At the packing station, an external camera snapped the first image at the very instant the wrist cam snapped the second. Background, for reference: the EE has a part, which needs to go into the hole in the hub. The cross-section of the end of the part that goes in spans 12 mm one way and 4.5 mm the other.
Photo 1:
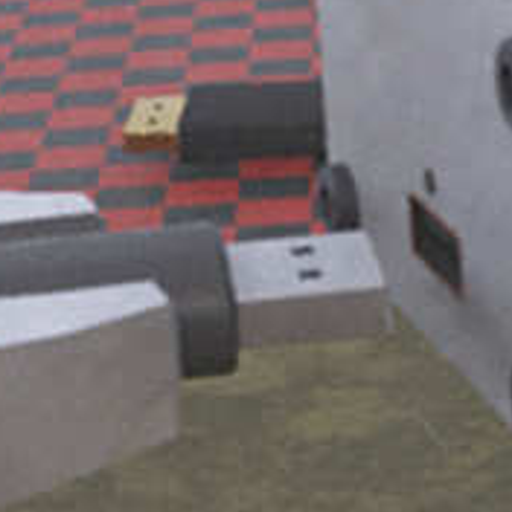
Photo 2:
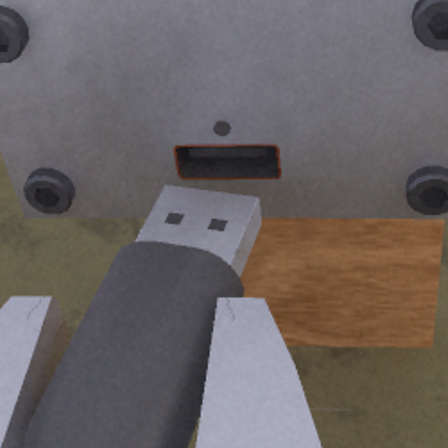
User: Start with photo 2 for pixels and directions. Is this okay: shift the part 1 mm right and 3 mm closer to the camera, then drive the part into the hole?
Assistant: Not yet. Swing the part's back end 9 degrees right and 3 degrees closer to the camera, pivoting on its tip. Then make that move, and guide it straight in.

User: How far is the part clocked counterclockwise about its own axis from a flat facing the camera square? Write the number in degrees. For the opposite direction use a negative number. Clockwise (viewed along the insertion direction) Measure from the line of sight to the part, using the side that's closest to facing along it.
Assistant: 25

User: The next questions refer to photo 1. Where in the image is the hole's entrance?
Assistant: (435, 244)

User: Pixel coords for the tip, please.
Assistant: (379, 281)

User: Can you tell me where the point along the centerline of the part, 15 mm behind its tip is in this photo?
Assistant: (191, 300)

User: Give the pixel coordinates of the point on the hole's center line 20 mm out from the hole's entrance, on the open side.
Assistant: (189, 284)

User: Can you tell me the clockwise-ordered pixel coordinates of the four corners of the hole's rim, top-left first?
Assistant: (409, 192), (459, 239), (463, 298), (412, 249)

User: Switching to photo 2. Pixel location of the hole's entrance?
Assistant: (227, 162)

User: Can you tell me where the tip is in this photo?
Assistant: (213, 203)

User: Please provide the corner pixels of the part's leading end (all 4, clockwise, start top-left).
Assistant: (165, 183), (260, 195), (262, 223), (170, 210)

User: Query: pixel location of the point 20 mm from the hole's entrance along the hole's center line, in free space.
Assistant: (201, 283)

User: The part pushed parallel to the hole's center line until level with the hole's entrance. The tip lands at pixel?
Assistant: (218, 180)

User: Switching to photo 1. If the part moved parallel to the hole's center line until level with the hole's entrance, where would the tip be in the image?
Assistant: (431, 273)

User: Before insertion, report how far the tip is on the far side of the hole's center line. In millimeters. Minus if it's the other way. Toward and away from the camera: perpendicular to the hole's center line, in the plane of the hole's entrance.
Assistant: 2

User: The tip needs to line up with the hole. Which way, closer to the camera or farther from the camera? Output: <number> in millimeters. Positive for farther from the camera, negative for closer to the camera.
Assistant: -2
